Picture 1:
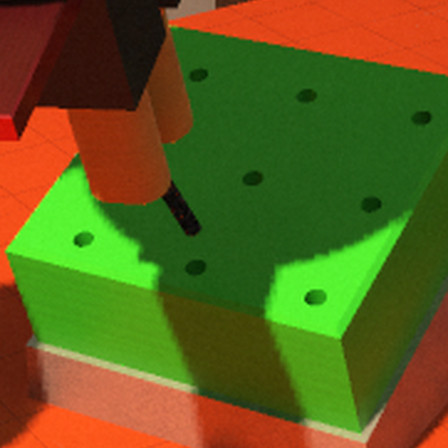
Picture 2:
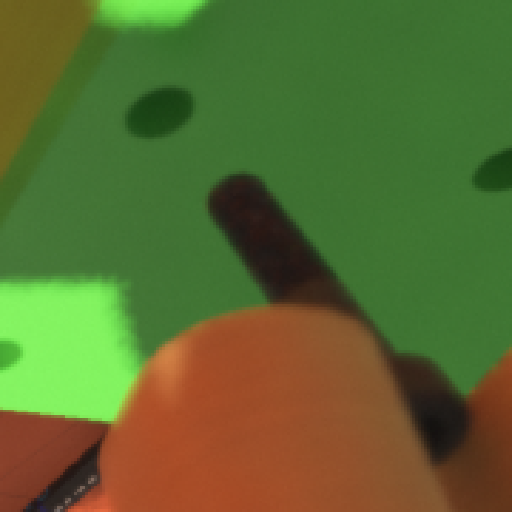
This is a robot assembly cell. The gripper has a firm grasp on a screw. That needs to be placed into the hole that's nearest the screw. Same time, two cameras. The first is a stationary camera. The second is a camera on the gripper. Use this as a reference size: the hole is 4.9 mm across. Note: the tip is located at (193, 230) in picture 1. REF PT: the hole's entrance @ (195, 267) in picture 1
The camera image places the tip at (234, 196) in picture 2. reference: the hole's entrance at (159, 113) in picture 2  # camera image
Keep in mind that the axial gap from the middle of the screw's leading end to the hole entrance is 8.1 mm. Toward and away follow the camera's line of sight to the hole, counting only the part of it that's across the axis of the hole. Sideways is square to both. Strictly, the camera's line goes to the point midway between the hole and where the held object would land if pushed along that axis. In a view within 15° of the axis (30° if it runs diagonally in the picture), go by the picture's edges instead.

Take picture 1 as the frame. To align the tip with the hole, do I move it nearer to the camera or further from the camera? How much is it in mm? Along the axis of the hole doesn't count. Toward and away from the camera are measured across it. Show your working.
Picture 1: tip at (193, 230), hole at (195, 267)
Picture 2: tip at (234, 196), hole at (159, 113)
Let g be the gap along the axis, d the offset away from picture 1's camera, and s the offset to the right in picture 1
s ≈ 1.7 mm
In picture 1 it looks 7.7 mm out along the axis: 0.71 g + 0.71 d = 7.7
In picture 2 it looks 2.6 mm across the axis (right is positive): 1.0 d - 0.08 s = 2.6
Solving: g = 8.1 mm, d = 2.7 mm
=> nearer, 2.7 mm

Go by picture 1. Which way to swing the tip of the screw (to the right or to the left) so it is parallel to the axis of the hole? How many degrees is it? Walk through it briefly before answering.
Tip at (193, 230)
10 mm back along its center line: (173, 198)
If it were straight, that would be at (185, 198)
The difference has a component of 11.4 px to the left
At about 4.68 px/mm, that's 11.4 / 4.68 = 2.4 mm
Its tail end leans asin(2.4 / 10) = 14° that way, so its tip points to the right
=> left, 14°

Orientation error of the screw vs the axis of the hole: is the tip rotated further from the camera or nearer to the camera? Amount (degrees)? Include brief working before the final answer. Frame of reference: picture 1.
Tip at (193, 230)
10 mm back along its center line: (173, 198)
If it were straight, that would be at (185, 198)
The difference has a component of 3.8 px further from the camera
At about 3.18 px/mm, that's 3.8 / 3.18 = 1.2 mm
Its tail end leans asin(1.2 / 10) = 7° that way, so its tip points nearer to the camera
=> nearer, 7°
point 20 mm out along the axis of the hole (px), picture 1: (177, 202)
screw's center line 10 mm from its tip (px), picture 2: (293, 276)
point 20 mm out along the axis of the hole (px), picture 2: (237, 329)
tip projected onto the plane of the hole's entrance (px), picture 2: (203, 116)
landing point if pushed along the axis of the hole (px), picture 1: (200, 256)
